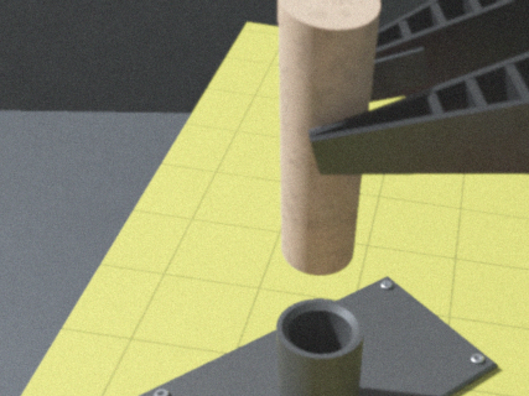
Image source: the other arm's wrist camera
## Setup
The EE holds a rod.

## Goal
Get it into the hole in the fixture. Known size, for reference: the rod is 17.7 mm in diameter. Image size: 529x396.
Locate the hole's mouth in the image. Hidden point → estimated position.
[320, 327]

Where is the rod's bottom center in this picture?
[317, 248]

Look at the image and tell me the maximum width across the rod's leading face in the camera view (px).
73 px

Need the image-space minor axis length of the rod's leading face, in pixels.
53 px

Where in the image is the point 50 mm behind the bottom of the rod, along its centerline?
[327, 51]

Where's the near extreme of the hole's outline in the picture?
[320, 349]

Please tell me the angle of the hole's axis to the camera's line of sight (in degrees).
48°

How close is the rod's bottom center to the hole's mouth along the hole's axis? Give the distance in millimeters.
30.2 mm

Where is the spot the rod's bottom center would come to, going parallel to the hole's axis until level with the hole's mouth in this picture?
[316, 339]

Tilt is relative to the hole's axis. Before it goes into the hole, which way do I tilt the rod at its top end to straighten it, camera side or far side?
Far side

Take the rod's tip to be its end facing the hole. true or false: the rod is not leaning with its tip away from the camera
false

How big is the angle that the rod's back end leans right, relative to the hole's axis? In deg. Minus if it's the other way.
1

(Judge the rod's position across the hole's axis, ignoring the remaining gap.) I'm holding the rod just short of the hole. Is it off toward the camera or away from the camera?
It's off toward the camera.

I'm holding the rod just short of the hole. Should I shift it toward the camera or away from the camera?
I should shift it away from the camera.
